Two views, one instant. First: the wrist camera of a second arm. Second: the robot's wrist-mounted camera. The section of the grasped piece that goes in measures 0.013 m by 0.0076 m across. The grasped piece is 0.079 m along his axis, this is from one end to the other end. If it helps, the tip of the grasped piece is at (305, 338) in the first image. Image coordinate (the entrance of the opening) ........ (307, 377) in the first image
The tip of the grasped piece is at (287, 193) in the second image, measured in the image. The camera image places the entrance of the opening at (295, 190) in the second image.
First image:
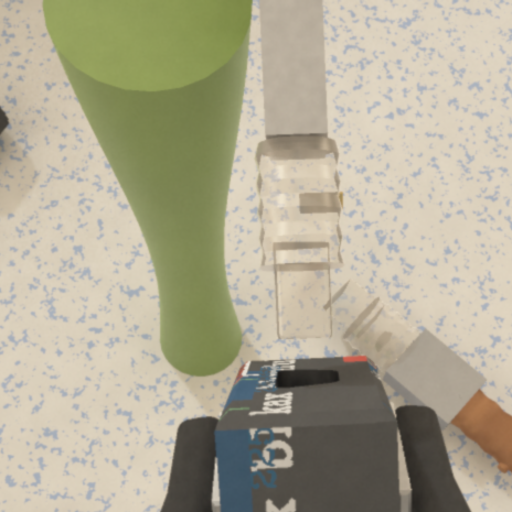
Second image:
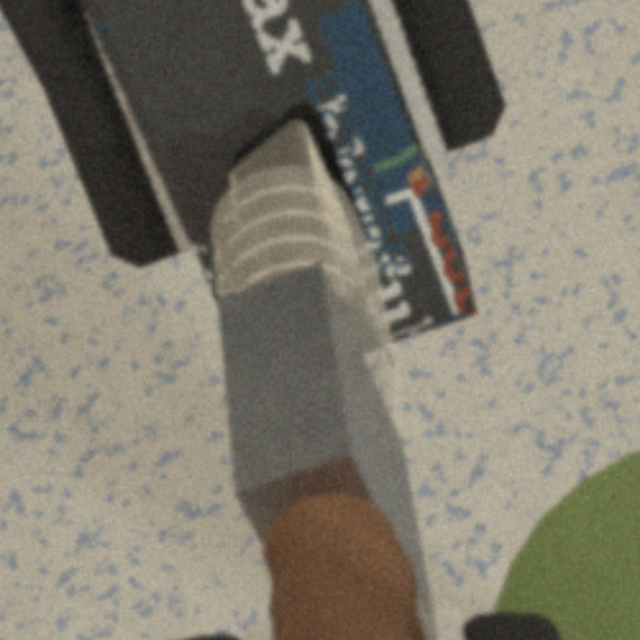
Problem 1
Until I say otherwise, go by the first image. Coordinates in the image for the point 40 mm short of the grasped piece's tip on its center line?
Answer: (293, 50)
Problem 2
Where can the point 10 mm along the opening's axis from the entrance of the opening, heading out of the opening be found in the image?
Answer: (304, 308)
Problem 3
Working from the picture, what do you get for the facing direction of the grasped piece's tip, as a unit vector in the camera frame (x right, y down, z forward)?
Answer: [0.04, 1.00, 0.07]
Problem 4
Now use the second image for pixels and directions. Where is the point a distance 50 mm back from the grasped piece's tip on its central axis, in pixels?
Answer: (340, 568)
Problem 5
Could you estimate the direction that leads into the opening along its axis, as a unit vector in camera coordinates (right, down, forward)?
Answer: [-0.09, -0.55, 0.83]
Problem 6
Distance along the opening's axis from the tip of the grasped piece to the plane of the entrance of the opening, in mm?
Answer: 6 mm
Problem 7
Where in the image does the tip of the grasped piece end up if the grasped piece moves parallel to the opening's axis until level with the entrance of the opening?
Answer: (285, 166)
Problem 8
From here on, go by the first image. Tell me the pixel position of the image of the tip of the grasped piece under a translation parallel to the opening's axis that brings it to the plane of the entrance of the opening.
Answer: (307, 380)
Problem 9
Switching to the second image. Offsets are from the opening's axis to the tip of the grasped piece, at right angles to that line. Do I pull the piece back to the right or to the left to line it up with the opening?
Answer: right
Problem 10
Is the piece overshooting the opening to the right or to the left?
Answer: left
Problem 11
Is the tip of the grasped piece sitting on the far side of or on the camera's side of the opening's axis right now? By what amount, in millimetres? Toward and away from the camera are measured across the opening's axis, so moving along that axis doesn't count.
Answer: Camera's side, 2 mm
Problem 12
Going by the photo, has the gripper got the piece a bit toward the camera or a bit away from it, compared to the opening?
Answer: A bit toward the camera, 2 mm.
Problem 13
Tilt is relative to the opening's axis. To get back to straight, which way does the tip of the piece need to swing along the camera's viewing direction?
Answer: Away from the camera
